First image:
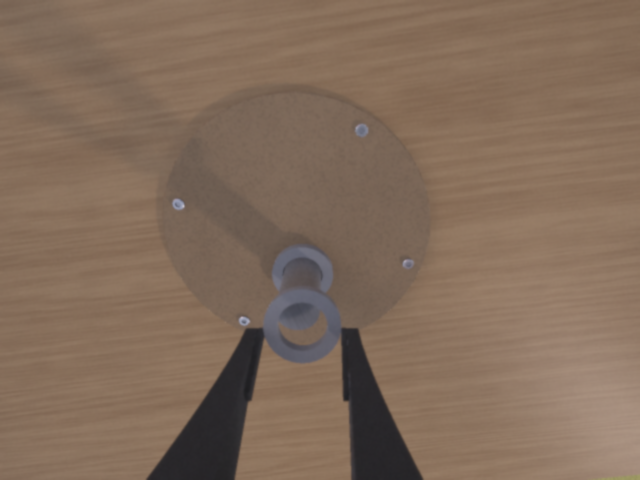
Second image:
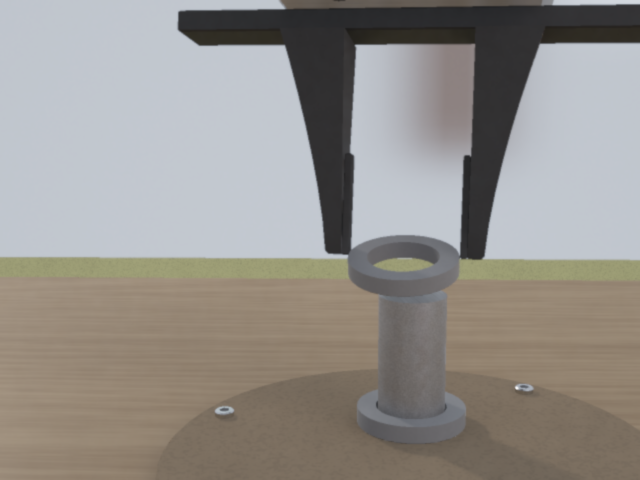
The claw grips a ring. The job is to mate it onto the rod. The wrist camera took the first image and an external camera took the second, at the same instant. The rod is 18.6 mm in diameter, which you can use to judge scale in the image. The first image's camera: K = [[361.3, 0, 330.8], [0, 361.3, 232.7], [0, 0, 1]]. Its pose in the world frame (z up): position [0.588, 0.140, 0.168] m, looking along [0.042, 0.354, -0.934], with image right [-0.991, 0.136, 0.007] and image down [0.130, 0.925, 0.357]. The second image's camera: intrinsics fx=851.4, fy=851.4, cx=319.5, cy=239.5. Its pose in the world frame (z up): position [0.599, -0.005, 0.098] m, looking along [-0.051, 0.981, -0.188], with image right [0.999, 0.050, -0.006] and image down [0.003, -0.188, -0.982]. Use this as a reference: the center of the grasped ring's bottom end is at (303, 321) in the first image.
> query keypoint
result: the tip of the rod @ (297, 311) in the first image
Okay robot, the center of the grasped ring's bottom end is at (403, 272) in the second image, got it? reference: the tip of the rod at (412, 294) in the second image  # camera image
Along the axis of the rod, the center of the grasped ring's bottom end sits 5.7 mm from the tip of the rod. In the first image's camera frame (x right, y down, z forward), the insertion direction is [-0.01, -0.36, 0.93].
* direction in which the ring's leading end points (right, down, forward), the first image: [-0.01, -0.15, 0.99]
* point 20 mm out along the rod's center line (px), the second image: (413, 221)
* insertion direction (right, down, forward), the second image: [0.01, 0.98, 0.19]
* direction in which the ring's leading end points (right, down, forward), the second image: [0.05, 0.92, 0.38]
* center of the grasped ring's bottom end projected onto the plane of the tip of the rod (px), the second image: (403, 292)
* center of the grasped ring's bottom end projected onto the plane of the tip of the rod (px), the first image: (303, 313)
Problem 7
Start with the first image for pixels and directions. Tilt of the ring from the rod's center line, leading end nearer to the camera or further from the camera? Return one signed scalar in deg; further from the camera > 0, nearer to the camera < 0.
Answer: 12
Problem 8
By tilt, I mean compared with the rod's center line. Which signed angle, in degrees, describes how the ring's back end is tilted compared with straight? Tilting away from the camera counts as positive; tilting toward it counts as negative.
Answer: -12°
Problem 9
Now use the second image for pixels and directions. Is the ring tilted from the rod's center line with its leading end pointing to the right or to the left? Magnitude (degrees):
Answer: right, 1°
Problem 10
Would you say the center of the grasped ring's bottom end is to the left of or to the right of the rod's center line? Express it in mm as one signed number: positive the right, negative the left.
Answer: -3
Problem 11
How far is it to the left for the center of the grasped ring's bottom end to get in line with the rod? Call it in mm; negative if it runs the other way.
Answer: -3
